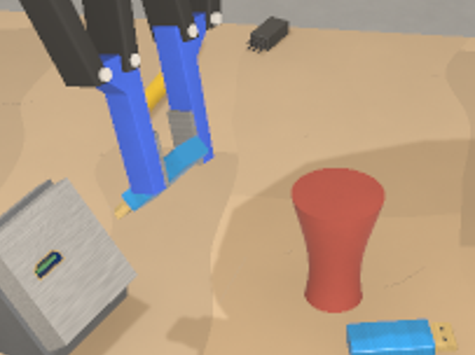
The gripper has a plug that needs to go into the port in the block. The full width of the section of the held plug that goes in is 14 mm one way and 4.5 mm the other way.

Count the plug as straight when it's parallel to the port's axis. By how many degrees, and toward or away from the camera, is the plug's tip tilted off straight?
7 degrees, toward the camera.
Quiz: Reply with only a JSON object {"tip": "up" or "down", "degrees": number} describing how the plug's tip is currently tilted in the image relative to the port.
{"tip": "down", "degrees": 11}
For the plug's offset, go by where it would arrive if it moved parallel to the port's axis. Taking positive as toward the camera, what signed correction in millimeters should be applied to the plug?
+21.5 mm
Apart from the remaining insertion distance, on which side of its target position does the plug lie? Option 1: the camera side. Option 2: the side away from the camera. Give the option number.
2
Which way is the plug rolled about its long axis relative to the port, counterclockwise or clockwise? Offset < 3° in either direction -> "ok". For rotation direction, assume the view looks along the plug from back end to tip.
clockwise
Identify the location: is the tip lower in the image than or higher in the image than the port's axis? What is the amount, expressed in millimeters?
higher, 5.8 mm
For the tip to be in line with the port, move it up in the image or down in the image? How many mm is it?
down, 5.8 mm
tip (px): (124, 208)
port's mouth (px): (48, 263)
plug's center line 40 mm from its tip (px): (189, 151)
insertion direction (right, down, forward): [-0.68, 0.31, 0.66]
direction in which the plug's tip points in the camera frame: [-0.65, 0.51, 0.56]
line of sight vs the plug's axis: 50°
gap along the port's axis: 28.3 mm
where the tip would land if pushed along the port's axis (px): (81, 230)
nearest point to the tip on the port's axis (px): (92, 242)
